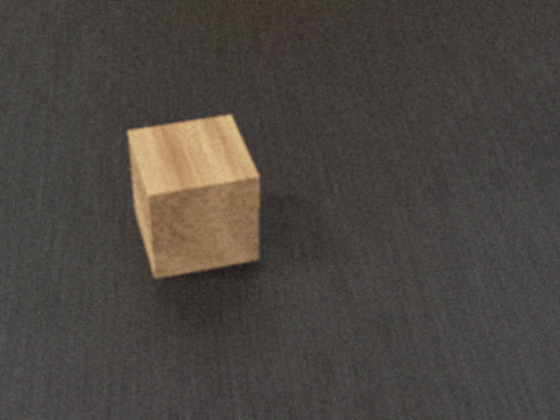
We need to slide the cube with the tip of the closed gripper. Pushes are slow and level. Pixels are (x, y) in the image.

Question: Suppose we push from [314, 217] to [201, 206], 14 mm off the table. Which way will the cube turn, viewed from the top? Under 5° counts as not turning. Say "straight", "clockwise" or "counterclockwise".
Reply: clockwise
